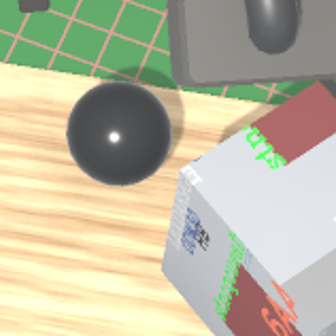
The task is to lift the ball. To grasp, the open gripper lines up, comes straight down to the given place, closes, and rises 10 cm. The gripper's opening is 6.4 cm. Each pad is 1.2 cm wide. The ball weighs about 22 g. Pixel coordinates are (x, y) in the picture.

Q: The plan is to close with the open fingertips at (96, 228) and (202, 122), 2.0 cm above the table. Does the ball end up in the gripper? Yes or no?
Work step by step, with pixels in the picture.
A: Way in: clear.
The fingers overlap it by 1.5 cm from their tips.
They meet a corner or a slope.
That's too steep for friction to hold.
Answer: No
